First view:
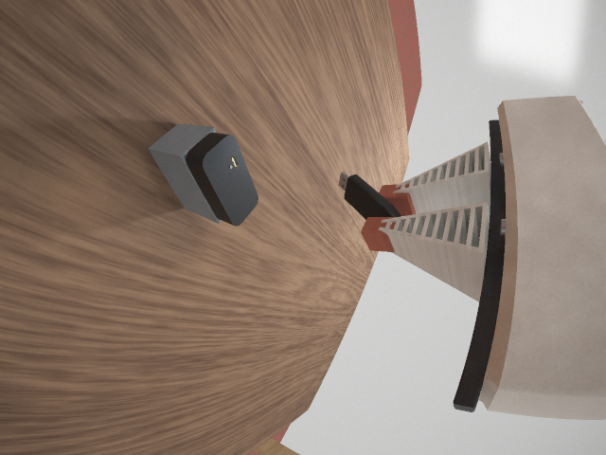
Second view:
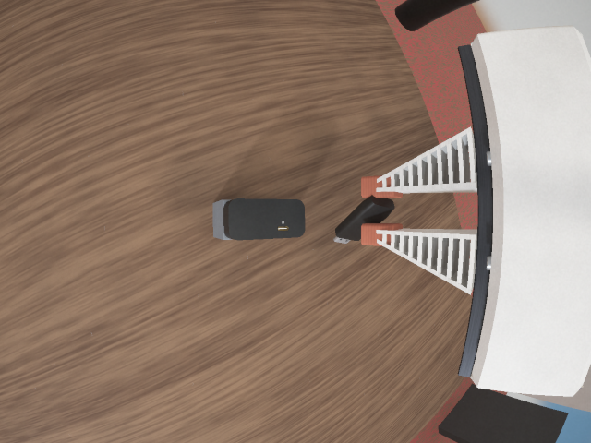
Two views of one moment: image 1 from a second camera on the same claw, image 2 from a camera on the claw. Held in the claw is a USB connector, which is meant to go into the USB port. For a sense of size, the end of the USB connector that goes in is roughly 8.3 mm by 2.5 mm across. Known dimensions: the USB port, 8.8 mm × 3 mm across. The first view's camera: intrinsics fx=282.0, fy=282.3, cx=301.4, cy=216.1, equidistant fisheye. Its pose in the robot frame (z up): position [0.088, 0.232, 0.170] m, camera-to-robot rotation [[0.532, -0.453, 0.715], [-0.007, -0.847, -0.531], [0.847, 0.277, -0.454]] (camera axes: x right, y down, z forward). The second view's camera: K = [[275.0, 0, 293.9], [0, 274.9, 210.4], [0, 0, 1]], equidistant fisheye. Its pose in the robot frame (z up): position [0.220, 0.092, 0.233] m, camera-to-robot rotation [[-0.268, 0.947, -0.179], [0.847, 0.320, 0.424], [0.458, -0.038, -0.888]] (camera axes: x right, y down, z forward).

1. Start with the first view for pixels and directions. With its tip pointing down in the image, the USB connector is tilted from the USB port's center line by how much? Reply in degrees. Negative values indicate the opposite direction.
-21.9
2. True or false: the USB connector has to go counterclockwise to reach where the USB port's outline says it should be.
True.
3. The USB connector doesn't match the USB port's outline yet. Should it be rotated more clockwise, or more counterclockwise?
It should be rotated more counterclockwise.
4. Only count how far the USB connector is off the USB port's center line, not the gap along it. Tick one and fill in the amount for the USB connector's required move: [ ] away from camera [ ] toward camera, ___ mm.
Toward camera, 3 mm
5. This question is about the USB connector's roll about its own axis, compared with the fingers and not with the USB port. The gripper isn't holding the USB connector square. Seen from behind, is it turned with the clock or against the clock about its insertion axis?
It's turned with the clock.
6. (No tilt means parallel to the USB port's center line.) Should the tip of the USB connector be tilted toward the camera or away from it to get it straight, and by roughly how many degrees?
Toward the camera, 19.0°
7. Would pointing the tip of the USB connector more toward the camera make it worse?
No
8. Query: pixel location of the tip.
[341, 178]
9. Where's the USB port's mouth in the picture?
[235, 162]
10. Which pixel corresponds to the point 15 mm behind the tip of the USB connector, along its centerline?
[360, 196]
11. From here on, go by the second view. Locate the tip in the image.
[340, 240]
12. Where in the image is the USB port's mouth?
[283, 228]
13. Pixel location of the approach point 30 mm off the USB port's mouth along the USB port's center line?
[303, 229]
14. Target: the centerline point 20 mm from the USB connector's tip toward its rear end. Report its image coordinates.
[361, 222]
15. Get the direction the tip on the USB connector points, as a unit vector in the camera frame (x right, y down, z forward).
[-0.35, 0.51, 0.78]
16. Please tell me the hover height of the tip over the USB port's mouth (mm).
67
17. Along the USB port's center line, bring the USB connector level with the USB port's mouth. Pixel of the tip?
[284, 235]
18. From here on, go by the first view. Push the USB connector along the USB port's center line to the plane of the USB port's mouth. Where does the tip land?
[239, 155]
